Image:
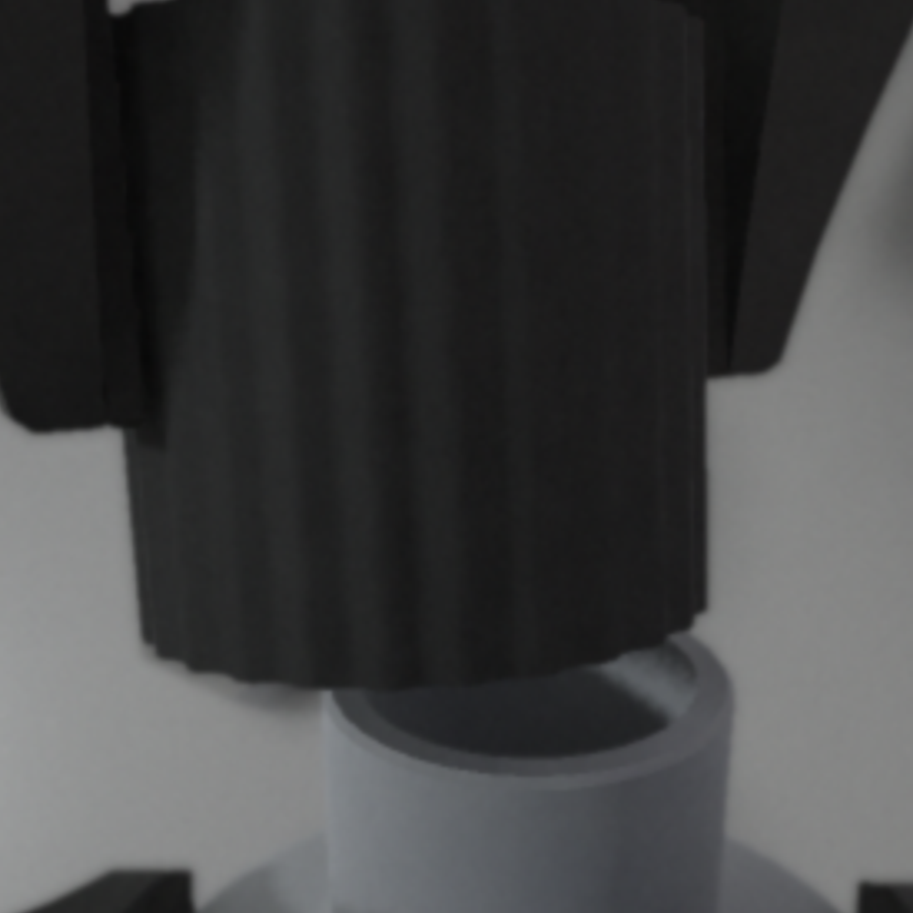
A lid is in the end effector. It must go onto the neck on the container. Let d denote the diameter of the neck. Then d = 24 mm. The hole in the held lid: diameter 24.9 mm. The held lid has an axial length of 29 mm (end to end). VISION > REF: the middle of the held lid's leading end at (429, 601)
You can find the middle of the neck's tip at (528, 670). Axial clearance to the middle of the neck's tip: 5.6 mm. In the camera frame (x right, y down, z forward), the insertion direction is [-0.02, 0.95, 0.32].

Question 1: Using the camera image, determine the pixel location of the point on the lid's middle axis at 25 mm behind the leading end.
(405, 128)
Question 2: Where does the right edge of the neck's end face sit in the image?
(723, 669)
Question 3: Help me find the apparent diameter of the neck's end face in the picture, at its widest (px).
397 px
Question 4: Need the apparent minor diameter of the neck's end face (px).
183 px
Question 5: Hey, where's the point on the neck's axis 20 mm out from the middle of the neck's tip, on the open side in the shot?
(534, 331)
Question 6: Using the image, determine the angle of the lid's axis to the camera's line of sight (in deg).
76°
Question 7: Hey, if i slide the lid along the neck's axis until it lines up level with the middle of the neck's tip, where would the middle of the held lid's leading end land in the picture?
(431, 692)
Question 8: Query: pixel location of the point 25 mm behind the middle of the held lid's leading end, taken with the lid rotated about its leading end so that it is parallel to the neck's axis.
(424, 124)
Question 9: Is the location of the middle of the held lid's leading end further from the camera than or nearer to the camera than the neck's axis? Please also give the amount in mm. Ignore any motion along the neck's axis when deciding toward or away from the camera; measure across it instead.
Nearer, 3 mm
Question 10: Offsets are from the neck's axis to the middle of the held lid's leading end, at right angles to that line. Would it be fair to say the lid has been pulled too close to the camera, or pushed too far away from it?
pulled
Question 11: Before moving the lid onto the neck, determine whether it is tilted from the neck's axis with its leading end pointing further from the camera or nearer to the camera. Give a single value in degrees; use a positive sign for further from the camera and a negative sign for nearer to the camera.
-9
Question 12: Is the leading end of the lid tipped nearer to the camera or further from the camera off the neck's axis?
Nearer
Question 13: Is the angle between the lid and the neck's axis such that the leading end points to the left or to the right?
Right
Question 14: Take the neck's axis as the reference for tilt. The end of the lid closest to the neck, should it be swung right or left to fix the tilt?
It should be swung left.
